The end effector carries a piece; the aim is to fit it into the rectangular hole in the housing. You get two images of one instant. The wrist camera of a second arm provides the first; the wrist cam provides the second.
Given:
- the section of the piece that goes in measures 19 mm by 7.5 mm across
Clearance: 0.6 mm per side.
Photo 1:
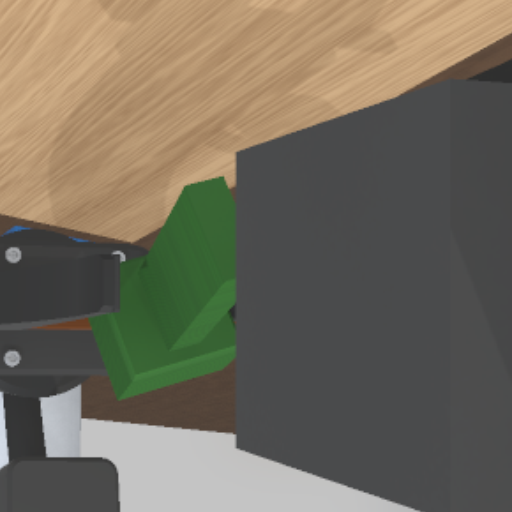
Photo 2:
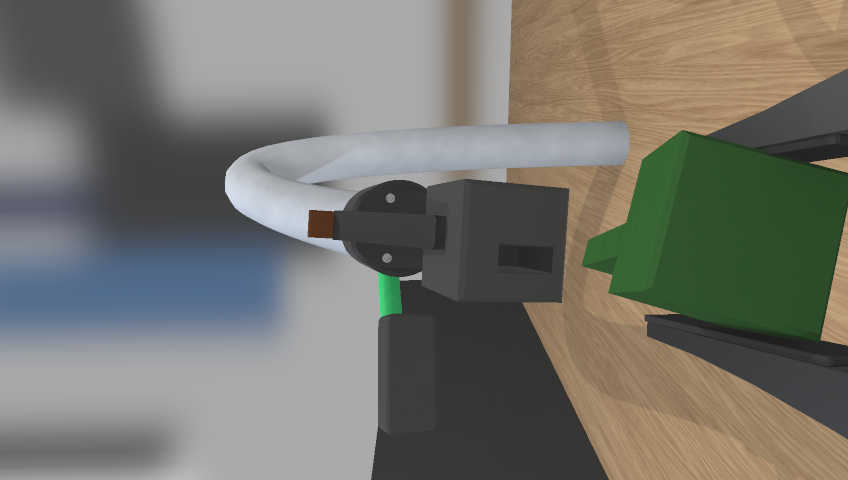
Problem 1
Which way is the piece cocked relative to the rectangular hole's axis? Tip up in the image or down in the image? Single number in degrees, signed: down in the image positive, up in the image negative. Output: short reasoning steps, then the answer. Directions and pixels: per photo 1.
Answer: Tip at [224, 227]
50 mm back along its center line: [158, 321]
If it were straight, that would be at [122, 244]
The difference has a component of 79.8 px down in the image
At about 4.36 px/mm, that's 79.8 / 4.36 = 18.3 mm
Its back end leans asin(18.3 / 50) = 21° that way, so its tip points up in the image
Final answer: -21
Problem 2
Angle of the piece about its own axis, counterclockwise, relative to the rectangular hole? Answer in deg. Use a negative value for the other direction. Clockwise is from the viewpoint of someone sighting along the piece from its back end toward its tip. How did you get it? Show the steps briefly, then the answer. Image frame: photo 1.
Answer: Across its tip, its midline runs from [204, 180] to [245, 275]
Matched to the rectangular hole, that would run from [216, 179] to [232, 277]
So it's rolled about 14° clockwise
Final answer: -14
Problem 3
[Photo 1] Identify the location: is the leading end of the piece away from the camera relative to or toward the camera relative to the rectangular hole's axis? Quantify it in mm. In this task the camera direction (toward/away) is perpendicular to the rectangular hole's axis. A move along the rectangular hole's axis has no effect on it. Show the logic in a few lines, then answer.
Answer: Photo 1: tip at [224, 227], rectangular hole at [326, 272]
Photo 2: tip at [619, 262], rectangular hole at [526, 259]
Let g be the gap along the axis, d the offset away from photo 1's camera, and s the offset downward in photo 1
s ≈ -8.6 mm
In photo 1 it looks 16.6 mm out along the axis: 0.55 g - 0.83 d - 0.05 s = 16.6
In photo 2 it looks -3.0 mm across the axis (down is positive): -1.0 d - 0.02 s = -3.0
Solving: g = 34.2 mm, d = 3.2 mm
Final answer: 3.2 mm away
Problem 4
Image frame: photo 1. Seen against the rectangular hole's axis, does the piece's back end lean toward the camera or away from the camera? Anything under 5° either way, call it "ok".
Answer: Away
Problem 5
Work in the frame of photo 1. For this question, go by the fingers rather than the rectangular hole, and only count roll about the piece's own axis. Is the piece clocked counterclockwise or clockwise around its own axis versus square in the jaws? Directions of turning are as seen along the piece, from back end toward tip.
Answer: Clockwise
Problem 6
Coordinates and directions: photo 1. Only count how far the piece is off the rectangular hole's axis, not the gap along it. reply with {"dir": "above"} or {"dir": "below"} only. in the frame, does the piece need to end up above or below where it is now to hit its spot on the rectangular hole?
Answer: {"dir": "below"}
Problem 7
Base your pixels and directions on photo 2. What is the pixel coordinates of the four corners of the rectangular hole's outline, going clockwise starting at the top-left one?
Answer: [500, 244], [554, 247], [552, 273], [498, 271]
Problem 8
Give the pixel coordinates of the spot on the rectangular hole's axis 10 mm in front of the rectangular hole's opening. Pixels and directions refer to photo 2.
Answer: [542, 261]
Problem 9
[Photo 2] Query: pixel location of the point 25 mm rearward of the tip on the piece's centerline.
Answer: [658, 253]
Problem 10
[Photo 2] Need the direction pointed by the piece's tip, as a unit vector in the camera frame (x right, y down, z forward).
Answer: [0.05, 0.13, 0.99]
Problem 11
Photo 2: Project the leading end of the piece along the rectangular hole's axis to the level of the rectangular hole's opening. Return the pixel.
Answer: [550, 254]
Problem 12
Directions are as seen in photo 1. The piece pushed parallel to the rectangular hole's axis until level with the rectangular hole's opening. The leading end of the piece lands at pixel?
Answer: [340, 207]
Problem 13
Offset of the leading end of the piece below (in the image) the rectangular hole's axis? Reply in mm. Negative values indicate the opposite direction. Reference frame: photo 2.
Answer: -2.9
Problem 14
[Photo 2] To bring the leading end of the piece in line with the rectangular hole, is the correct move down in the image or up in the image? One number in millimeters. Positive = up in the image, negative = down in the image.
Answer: -2.9
